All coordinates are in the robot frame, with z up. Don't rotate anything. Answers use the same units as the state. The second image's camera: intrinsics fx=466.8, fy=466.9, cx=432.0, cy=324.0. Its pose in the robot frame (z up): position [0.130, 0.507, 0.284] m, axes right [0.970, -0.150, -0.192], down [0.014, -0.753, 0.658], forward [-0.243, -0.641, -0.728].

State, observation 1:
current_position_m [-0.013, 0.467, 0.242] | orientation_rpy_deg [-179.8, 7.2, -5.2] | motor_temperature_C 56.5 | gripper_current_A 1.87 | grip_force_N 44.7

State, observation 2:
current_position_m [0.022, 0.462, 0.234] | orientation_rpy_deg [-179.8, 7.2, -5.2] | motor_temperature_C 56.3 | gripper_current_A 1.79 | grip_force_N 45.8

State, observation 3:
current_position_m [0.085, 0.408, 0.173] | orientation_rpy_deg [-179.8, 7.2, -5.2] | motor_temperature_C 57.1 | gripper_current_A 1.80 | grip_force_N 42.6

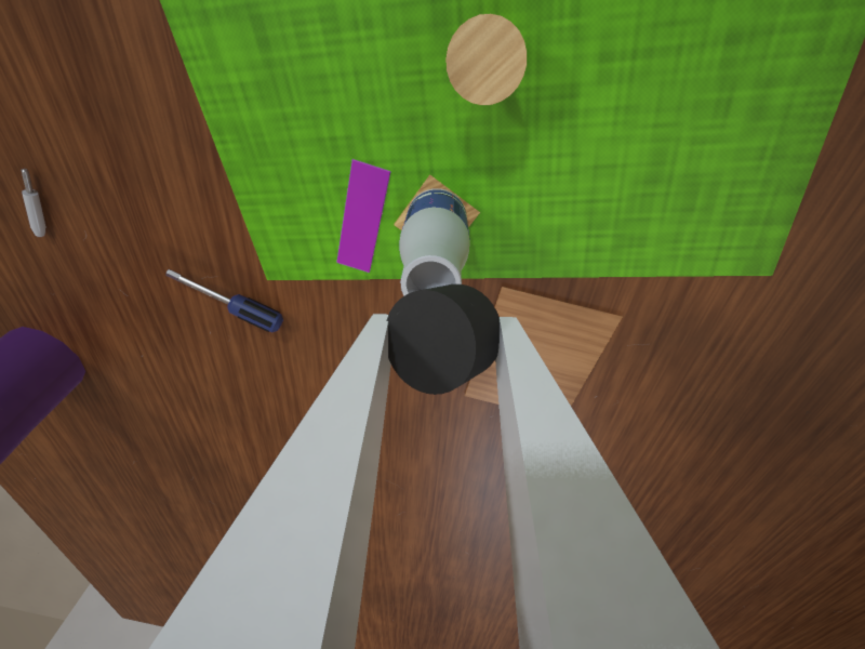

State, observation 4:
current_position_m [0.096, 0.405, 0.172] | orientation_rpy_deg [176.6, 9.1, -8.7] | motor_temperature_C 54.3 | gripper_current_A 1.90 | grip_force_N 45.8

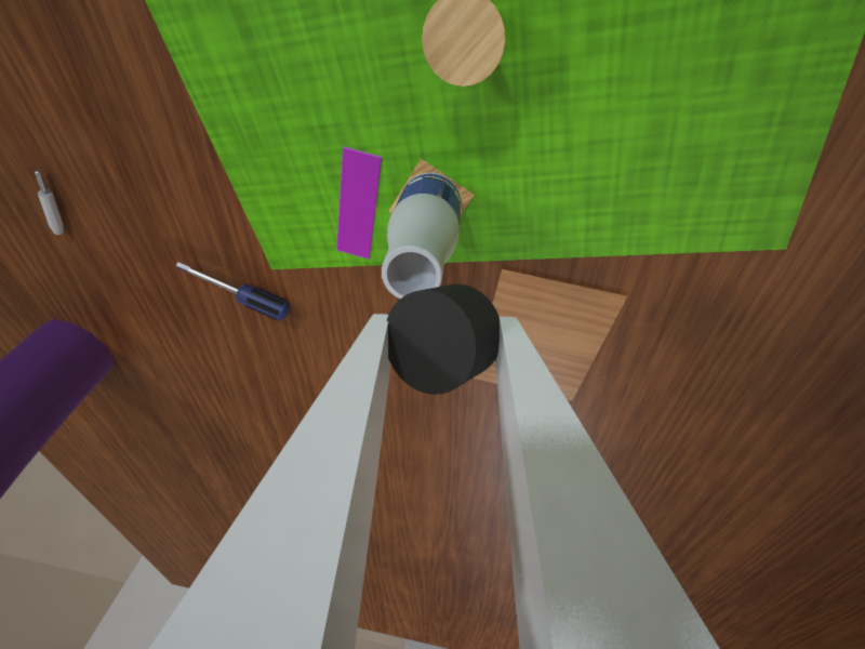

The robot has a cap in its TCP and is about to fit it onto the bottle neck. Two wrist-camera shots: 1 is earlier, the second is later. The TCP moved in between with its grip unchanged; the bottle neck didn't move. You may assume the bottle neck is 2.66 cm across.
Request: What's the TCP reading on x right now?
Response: 0.096 m

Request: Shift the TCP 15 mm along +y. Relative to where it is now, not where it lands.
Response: [0.000, 0.015, 0.000]
